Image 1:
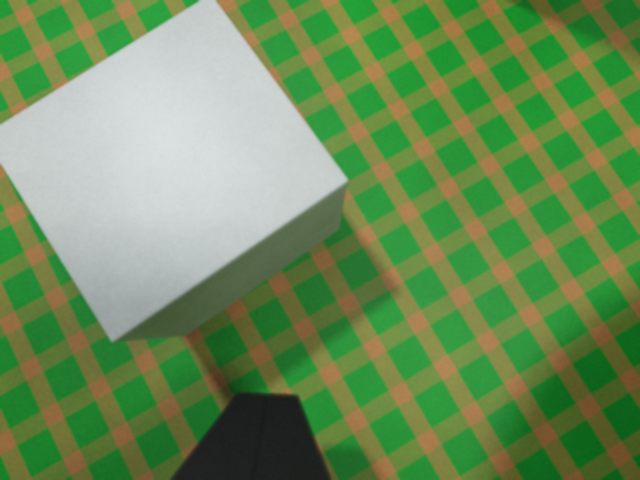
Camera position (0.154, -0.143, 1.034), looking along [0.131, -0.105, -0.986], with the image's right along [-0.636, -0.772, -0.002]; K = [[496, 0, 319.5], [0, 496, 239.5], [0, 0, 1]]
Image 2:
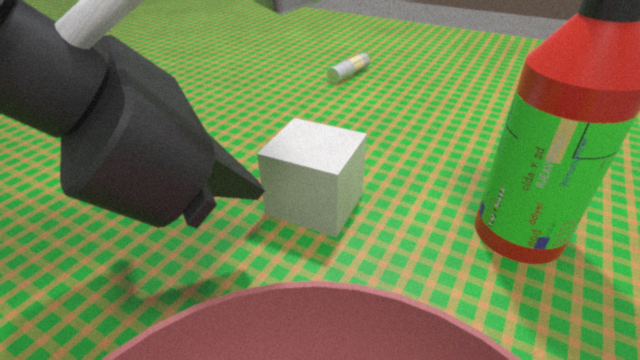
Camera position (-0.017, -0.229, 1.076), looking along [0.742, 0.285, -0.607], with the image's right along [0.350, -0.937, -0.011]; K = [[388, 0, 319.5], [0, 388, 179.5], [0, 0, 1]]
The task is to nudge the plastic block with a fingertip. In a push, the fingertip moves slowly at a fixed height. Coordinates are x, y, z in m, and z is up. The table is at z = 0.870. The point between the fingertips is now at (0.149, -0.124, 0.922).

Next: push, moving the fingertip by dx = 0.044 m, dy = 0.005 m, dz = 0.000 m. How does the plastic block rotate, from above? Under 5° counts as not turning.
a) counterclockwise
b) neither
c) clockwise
c

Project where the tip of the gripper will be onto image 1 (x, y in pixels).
(133, 260)

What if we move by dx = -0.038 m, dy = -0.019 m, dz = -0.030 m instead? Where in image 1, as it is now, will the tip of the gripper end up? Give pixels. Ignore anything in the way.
(422, 449)

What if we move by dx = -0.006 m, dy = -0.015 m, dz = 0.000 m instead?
(340, 377)

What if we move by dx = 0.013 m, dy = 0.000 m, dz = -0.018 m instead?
(244, 350)

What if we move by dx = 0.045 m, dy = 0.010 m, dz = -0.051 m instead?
(174, 286)
